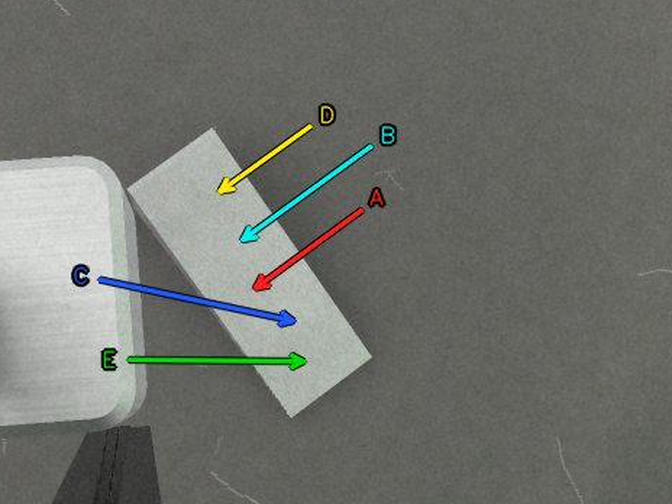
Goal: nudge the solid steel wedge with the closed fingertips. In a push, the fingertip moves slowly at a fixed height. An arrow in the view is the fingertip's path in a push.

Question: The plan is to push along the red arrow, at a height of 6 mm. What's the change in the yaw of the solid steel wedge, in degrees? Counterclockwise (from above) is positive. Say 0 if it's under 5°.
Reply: -33
